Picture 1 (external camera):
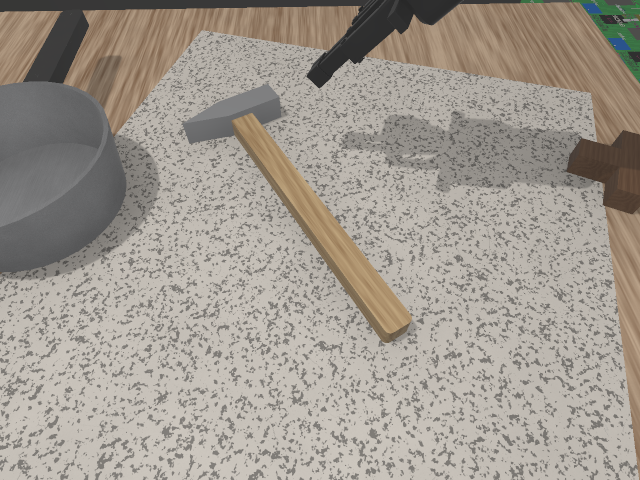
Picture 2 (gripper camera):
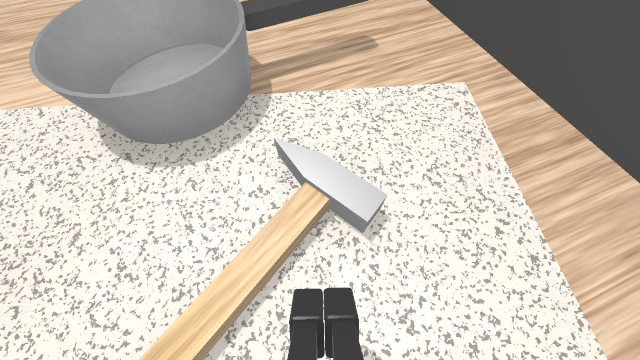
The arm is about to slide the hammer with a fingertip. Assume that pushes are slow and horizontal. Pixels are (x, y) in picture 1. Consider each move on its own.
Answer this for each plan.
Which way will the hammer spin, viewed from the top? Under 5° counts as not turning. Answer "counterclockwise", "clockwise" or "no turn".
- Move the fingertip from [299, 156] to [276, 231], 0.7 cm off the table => clockwise
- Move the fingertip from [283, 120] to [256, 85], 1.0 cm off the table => counterclockwise
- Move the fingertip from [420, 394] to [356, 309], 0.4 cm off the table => no turn
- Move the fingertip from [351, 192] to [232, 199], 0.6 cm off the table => clockwise
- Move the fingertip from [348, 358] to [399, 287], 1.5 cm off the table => counterclockwise
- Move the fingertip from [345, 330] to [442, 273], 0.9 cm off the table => counterclockwise
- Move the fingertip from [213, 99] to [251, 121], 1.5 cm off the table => no turn
